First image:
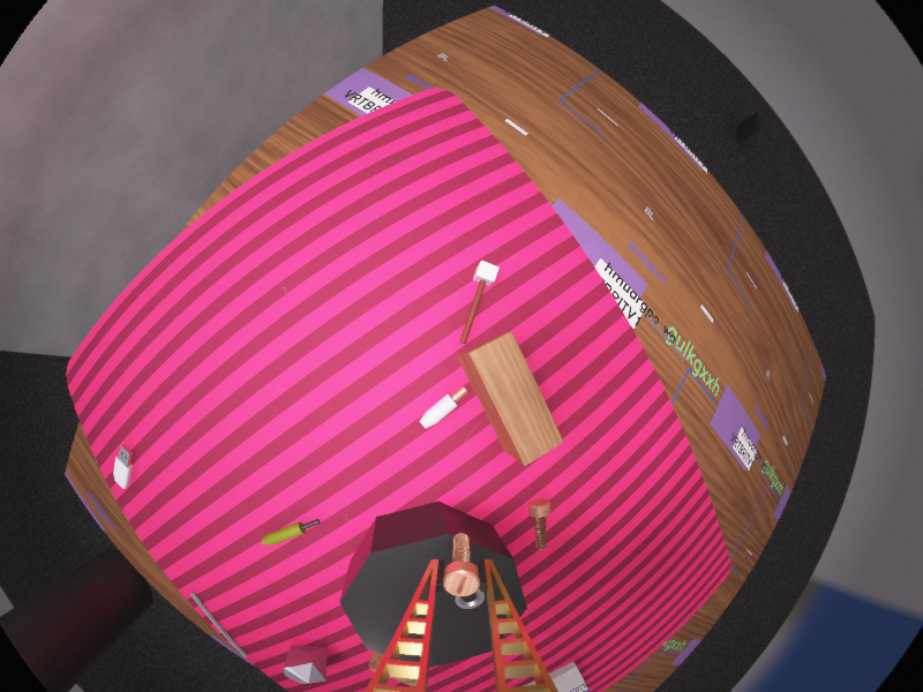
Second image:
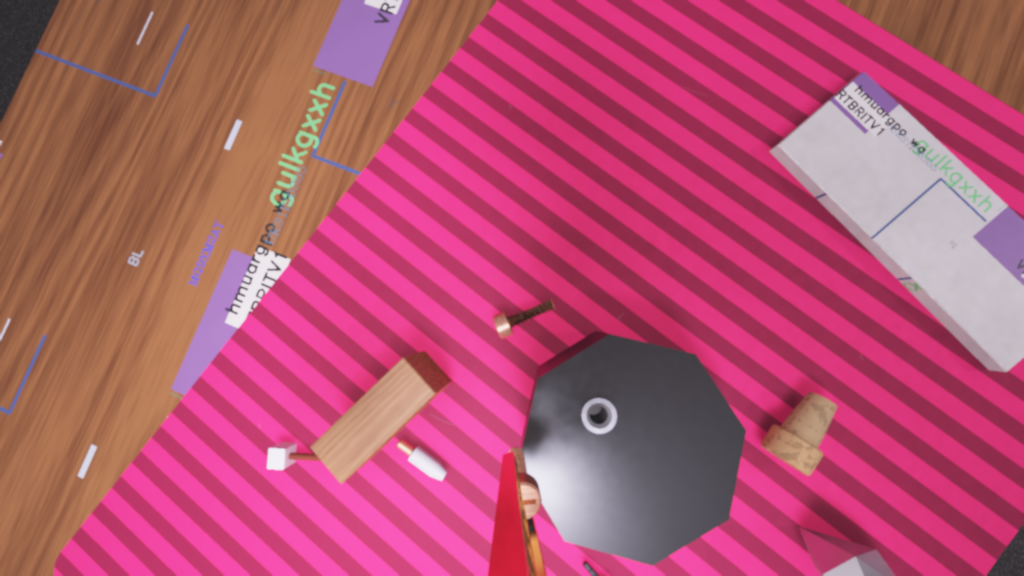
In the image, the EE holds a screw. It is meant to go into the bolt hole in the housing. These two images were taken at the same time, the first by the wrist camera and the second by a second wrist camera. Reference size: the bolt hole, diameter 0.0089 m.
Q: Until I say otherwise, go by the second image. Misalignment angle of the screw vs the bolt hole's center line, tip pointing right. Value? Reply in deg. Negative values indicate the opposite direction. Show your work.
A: Tip at (515, 454)
10 mm back along its center line: (517, 465)
If it were straight, that would be at (514, 462)
The difference has a component of 2.1 px right
At about 2.2 px/mm, that's 2.1 / 2.2 = 1.0 mm
Its rear end leans asin(1.0 / 10) = 6° that way, so its tip points left
Answer: -6
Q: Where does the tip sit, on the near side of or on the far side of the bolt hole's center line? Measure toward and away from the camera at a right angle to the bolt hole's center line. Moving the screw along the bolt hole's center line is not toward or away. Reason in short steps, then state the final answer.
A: The second image: tip at (515, 454), bolt hole at (599, 415)
The first image: tip at (461, 539), bolt hole at (470, 598)
Let g be the gap along the axis, d the offset away from the second image's camera, and s the offset to the right in the second image
s ≈ -42.7 mm
In the second image it looks -5.0 mm out along the axis: 0.28 g + 0.89 d + 0.37 s = -5.0
In the first image it looks -31.1 mm out along the axis: 0.64 g - 0.27 d + 0.71 s = -31.1
Solving: g = 3.4 mm, d = 11.1 mm
Answer: far side
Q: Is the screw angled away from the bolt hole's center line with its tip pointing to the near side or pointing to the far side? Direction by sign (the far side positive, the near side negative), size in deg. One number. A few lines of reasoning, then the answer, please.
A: If it were straight, the screw would be seen about 19° from end-on
It's seen about 27° from end-on
Its rear end leans 27 - 19 = 8° to the far side, so its tip points to the near side
Answer: -8
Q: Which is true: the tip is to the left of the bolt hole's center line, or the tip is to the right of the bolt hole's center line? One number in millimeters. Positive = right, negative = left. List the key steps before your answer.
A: Tip at (515, 454), bolt hole at (599, 415)
Gap along the axis ≈ 3.6 mm
Pushed straight in, it lands at (516, 452)
Its miss has a component of 88.0 px left
Scale that way ≈ 2.06 px/mm
Offset = 88.0 / 2.06 = 42.7 mm
Answer: -42.7
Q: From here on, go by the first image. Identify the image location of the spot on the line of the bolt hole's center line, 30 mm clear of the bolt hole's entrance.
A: (481, 632)
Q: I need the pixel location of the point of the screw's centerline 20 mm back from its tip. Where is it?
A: (461, 561)
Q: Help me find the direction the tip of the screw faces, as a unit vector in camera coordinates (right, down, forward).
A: [0.00, 0.00, 1.00]
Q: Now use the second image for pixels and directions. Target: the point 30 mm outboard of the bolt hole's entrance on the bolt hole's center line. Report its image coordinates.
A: (611, 434)
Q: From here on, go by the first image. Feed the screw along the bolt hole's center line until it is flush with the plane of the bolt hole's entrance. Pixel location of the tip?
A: (460, 535)
